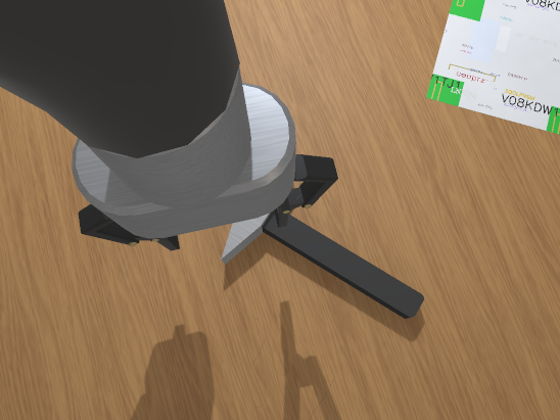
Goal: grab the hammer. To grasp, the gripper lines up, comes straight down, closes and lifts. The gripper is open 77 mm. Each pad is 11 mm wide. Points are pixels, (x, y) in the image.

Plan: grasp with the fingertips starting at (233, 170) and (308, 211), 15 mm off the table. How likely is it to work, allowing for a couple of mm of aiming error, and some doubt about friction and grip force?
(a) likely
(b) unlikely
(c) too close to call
a
